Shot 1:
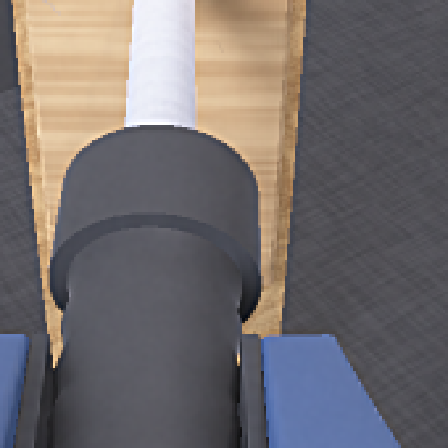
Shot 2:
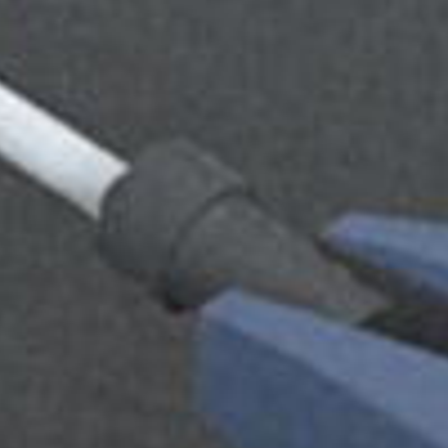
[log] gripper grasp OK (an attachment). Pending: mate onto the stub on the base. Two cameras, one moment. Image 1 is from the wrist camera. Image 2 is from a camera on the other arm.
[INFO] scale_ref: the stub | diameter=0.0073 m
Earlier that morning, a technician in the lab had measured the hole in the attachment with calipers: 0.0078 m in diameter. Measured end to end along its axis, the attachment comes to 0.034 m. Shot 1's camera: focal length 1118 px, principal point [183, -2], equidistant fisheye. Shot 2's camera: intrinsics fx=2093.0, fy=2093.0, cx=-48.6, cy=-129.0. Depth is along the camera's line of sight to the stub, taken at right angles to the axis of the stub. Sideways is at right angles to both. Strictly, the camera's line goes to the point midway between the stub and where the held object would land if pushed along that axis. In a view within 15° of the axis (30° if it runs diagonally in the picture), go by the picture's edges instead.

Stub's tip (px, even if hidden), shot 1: [159, 179]
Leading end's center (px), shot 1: [160, 196]
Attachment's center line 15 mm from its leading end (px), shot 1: [152, 322]
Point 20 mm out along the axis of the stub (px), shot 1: [154, 337]
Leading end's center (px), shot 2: [144, 200]
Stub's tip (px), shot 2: [118, 195]
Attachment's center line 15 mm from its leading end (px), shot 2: [233, 267]
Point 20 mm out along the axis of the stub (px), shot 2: [240, 274]
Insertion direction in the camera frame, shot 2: [-0.69, -0.38, 0.62]
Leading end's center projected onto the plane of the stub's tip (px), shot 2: [120, 185]
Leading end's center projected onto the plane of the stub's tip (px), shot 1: [161, 168]
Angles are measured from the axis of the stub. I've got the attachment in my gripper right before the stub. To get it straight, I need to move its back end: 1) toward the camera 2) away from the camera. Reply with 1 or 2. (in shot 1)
1
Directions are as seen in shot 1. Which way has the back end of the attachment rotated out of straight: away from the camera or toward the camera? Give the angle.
Away from the camera, 3°
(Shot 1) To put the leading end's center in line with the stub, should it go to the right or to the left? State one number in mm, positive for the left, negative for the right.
0.2
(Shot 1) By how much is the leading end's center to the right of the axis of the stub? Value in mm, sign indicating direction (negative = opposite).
0.2
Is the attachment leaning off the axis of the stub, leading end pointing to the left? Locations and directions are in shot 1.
No
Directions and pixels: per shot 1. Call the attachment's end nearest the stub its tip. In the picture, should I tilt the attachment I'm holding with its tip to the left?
Yes
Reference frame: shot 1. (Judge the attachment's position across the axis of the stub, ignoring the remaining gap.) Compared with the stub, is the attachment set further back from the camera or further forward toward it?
Further forward
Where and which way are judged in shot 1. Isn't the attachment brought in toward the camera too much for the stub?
Yes
